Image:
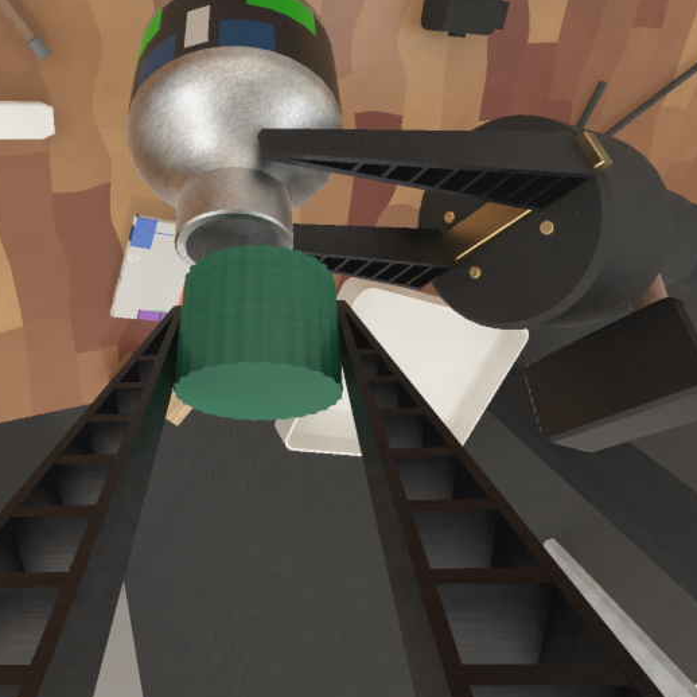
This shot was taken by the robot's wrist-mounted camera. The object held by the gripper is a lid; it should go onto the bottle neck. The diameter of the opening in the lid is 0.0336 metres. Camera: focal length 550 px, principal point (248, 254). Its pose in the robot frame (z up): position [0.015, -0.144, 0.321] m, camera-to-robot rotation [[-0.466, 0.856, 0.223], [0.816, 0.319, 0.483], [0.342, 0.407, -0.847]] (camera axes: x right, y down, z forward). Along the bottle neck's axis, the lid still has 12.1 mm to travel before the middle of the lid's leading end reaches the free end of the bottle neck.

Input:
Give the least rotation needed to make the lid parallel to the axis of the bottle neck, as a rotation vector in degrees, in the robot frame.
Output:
[-1, -1, 1]
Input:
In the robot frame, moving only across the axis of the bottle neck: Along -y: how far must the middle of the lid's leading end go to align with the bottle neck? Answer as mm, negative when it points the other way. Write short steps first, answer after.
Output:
Move right ≈ -6.6 mm, along [-0.47, 0.82, 0.34]
Move farther from the camera ≈ 0.1 mm, along [0.66, 0.58, -0.48]
y: -6.6 × 0.82 + 0.1 × 0.58 = -5.4 mm
Answer: 5.4
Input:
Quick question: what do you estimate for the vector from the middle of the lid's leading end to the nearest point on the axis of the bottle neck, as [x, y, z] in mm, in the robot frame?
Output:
[3.1, -5.3, -2.2]
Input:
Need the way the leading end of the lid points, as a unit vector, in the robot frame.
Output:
[-0.60, 0.02, -0.80]
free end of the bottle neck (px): (234, 248)
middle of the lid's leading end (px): (259, 287)
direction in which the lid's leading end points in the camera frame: [0.02, -0.83, 0.56]
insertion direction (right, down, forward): [0.00, -0.83, 0.56]
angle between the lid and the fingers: 36°
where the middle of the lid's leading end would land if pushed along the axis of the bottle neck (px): (258, 248)
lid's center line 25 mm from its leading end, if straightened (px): (261, 381)
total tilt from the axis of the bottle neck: 2°
